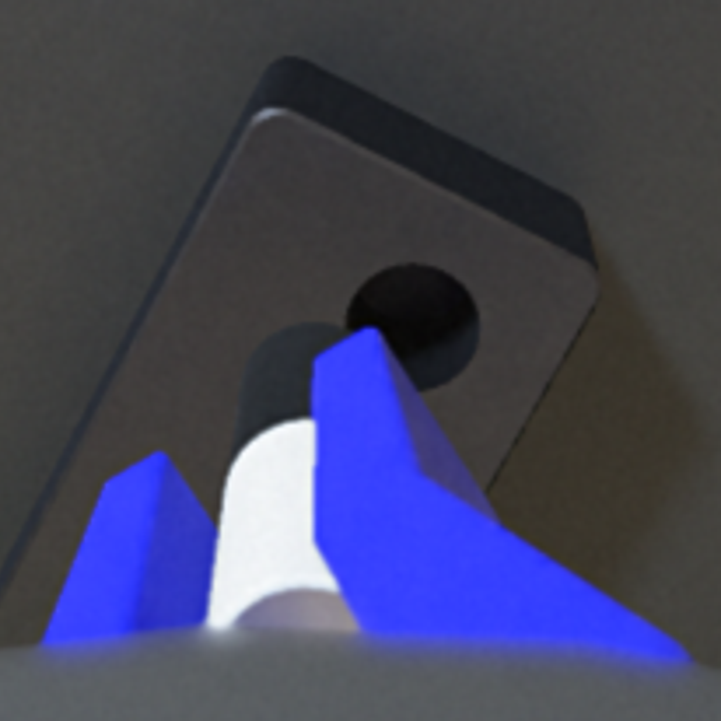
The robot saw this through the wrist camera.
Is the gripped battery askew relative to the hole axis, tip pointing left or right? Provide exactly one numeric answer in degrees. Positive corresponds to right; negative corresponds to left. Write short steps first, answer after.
Tip at [313, 390]
30 mm back along its center line: [308, 562]
If it were straight, that would be at [289, 579]
The difference has a component of 17.4 px right
At about 17.3 px/mm, that's 17.4 / 17.3 = 1.0 mm
Its back end leans asin(1.0 / 30) = 2° that way, so its tip points left
=> -2

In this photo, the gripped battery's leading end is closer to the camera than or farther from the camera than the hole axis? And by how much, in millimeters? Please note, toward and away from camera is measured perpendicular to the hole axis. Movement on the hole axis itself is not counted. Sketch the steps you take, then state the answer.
Tip at [313, 390], hole at [412, 328]
Gap along the axis ≈ 19.6 mm
Pushed straight in, it lands at [325, 300]
Its miss has a component of 21.5 px closer to the camera
Scale that way ≈ 11.89 px/mm
Offset = 21.5 / 11.89 = 1.8 mm
=> closer, 1.8 mm

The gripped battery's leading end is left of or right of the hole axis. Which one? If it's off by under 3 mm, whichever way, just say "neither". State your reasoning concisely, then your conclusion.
Tip at [313, 390], hole at [412, 328]
Gap along the axis ≈ 19.6 mm
Pushed straight in, it lands at [325, 300]
Its miss has a component of 88.7 px left
Scale that way ≈ 12.56 px/mm
Offset = 88.7 / 12.56 = 7.1 mm
=> left

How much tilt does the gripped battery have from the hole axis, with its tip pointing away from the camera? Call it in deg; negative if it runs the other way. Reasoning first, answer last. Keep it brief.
If it were straight, the gripped battery would be seen about 21° from end-on
It's seen about 19° from end-on
Its back end leans 21 - 19 = 2° closer to the camera, so its tip points farther from the camera
=> 2
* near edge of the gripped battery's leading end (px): [318, 322]
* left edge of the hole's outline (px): [344, 323]
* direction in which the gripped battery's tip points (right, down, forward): [-0.05, -0.21, 0.98]
